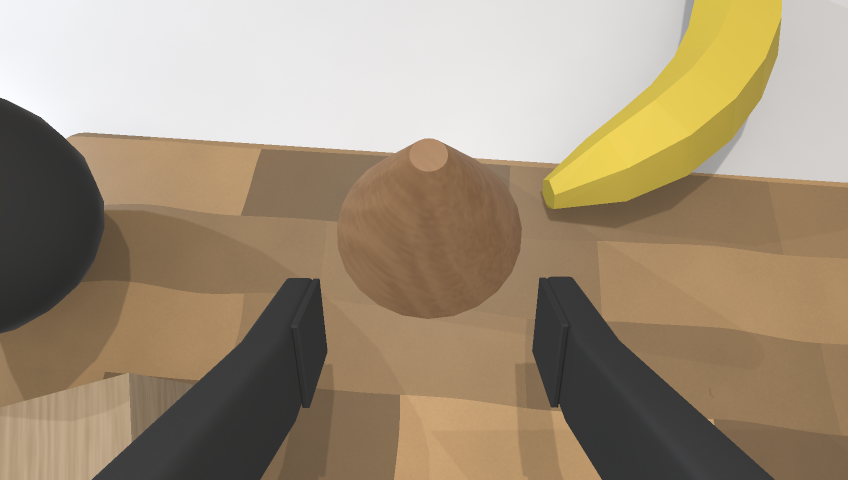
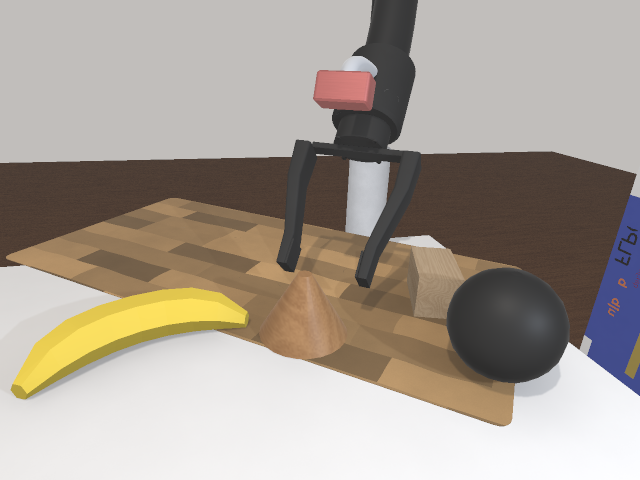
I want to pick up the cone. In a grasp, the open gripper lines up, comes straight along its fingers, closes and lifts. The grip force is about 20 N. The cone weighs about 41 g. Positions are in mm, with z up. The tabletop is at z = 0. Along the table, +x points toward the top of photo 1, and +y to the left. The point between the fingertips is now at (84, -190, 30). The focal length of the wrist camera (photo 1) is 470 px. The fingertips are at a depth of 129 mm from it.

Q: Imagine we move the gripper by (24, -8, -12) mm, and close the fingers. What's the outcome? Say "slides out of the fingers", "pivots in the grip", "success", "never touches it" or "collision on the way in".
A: slides out of the fingers

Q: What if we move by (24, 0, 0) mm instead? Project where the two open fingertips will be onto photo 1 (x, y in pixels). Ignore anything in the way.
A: (330, 233) and (527, 232)

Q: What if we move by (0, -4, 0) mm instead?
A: (339, 315) and (550, 315)

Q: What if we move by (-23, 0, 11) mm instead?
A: (306, 401) and (554, 400)

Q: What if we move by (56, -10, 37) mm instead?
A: (351, 57) and (587, 55)
